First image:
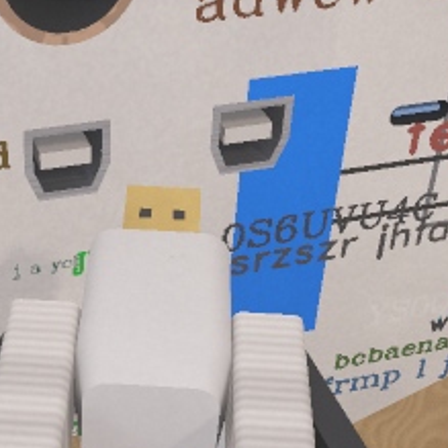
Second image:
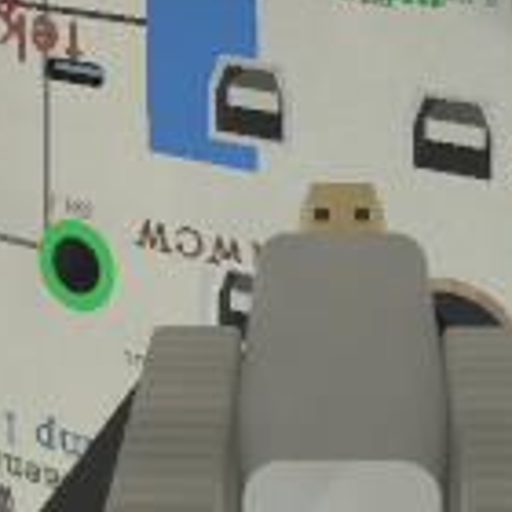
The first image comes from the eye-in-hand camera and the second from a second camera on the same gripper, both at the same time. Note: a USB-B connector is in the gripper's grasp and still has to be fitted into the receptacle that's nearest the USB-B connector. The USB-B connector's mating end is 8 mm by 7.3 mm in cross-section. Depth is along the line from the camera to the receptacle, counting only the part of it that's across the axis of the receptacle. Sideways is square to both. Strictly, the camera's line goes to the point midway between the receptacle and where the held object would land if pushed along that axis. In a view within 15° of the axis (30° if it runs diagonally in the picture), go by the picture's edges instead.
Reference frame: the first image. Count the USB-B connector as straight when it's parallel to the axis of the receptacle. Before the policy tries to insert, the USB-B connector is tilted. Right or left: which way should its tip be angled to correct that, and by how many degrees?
Left, 18 degrees

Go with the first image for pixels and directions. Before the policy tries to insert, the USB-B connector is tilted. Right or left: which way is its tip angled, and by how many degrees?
Right, 18 degrees

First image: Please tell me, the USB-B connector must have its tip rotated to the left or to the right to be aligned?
To the left.

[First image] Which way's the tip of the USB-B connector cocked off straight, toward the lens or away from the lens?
Away

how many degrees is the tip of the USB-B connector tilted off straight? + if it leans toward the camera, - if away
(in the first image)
-9°

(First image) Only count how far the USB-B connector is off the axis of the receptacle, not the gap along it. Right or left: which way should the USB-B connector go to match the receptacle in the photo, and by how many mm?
Left, 6.6 mm
